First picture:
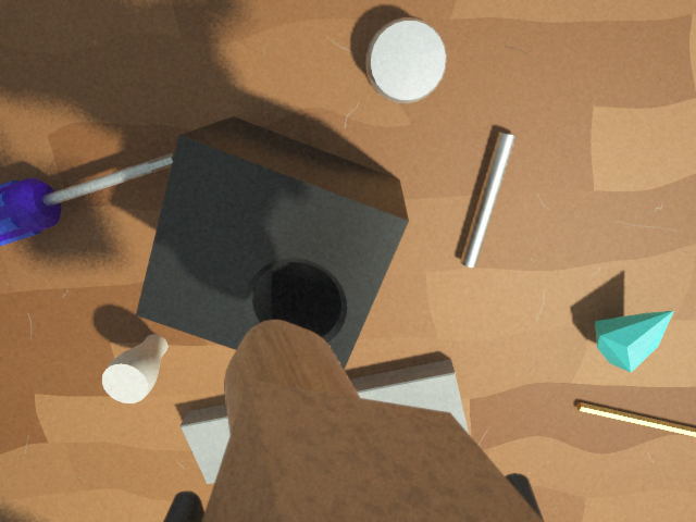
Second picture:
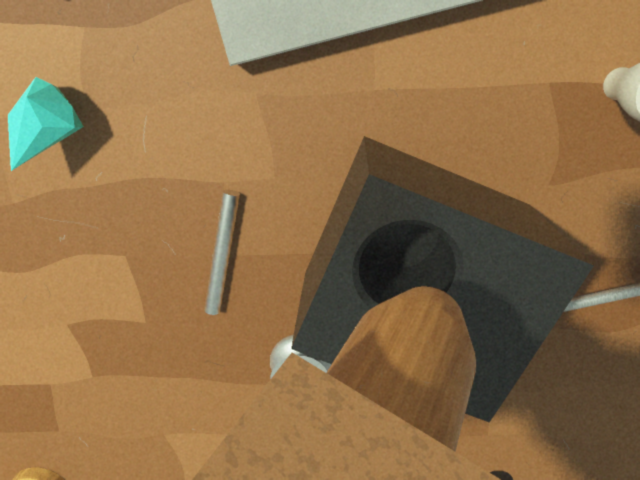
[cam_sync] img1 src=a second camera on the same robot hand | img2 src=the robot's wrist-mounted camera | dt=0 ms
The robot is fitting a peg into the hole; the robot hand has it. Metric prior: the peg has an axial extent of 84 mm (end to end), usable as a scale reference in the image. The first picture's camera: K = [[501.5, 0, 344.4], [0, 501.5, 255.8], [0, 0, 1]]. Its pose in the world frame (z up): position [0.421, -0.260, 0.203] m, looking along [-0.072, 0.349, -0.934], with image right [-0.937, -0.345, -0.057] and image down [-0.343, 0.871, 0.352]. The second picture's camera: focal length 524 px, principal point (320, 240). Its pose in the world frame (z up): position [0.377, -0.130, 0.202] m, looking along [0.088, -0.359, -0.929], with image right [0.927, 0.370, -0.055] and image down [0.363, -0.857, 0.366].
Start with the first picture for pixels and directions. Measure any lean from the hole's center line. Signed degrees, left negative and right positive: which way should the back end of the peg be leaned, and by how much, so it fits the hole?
-17.6°

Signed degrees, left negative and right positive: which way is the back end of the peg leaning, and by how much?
+17.6°

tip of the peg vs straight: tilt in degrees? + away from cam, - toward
+10.4°

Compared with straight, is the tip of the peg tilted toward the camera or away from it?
The tip is tilted 10.4° away from the camera.
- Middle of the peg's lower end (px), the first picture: (272, 348)
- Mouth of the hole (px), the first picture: (295, 306)
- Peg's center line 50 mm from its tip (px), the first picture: (314, 471)
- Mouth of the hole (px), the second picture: (407, 272)
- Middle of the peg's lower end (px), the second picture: (428, 316)
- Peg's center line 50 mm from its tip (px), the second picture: (364, 464)
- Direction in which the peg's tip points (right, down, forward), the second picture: [0.39, -0.38, 0.83]
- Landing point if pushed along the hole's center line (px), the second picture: (416, 272)
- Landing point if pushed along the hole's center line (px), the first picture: (287, 305)
